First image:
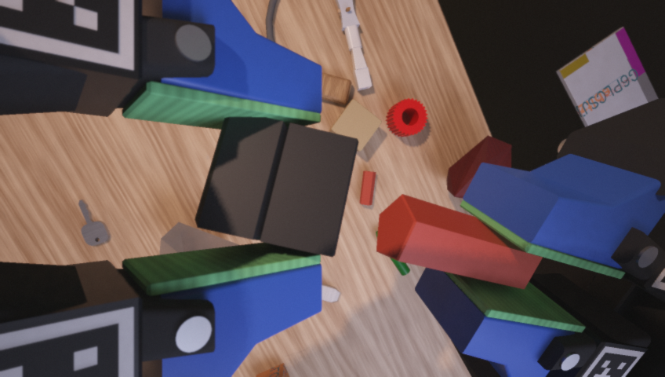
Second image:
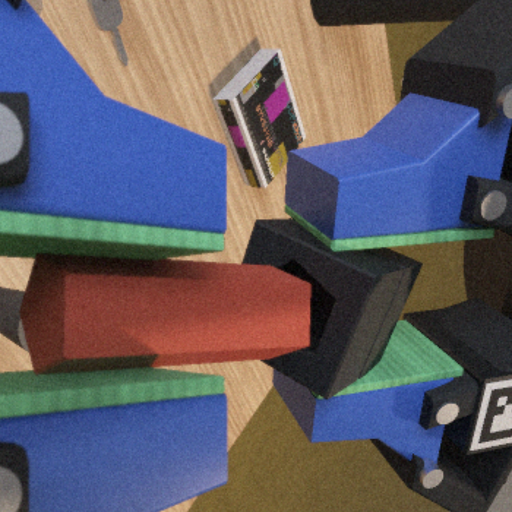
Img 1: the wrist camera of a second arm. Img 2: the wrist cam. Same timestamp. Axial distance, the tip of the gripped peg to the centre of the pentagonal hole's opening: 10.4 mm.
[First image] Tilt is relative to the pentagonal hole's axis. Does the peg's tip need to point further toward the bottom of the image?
Yes
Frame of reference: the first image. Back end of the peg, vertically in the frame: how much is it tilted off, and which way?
2.2°, down
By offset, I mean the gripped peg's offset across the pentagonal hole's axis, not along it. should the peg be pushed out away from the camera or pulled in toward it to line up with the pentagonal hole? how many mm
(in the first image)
pushed out away from the camera, 4 mm
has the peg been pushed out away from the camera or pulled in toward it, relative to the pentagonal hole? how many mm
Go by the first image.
pulled in toward the camera, 4 mm
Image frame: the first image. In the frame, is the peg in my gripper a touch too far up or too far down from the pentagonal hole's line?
down
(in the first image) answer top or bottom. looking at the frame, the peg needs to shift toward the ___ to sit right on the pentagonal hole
top
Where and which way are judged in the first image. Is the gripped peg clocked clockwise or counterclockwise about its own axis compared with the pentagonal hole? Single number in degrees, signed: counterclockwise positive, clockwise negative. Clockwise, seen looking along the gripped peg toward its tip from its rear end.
25.1
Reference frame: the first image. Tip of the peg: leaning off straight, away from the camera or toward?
Toward
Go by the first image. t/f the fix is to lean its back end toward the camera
true
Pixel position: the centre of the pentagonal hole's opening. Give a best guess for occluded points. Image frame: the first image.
(340, 204)
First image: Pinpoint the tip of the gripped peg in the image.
(392, 227)
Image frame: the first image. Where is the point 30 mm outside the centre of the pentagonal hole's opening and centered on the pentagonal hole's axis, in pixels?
(482, 236)
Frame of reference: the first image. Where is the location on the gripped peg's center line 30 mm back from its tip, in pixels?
(503, 257)
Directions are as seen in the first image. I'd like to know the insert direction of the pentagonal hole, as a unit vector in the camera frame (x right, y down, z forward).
[-0.97, -0.22, -0.04]
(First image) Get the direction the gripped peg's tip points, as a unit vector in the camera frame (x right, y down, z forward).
[-0.90, -0.26, -0.36]
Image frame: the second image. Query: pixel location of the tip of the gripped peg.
(281, 313)
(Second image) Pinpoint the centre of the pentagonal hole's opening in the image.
(289, 309)
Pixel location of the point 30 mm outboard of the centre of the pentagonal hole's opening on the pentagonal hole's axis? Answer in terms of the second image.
(166, 347)
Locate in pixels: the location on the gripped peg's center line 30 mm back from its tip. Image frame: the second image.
(76, 313)
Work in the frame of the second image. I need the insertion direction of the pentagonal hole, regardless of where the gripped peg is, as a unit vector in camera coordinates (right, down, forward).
[0.54, -0.14, 0.83]
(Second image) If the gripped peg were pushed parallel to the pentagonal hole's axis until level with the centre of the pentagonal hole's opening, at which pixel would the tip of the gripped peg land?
(314, 302)
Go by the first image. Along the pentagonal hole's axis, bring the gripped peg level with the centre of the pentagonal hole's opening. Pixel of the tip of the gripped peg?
(339, 215)
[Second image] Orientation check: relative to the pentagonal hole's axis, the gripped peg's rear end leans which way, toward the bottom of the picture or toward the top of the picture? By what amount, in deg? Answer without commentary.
Up, 12.3°
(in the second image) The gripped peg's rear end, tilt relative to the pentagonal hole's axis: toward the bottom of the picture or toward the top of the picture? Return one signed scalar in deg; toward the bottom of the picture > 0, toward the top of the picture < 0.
-12.3
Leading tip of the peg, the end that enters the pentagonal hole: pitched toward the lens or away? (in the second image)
Toward the lens
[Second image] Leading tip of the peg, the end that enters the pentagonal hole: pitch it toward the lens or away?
Away
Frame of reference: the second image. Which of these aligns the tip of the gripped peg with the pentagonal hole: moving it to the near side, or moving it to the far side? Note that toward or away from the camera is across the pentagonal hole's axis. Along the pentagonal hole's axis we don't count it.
Far side
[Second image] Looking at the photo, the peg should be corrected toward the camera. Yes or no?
No
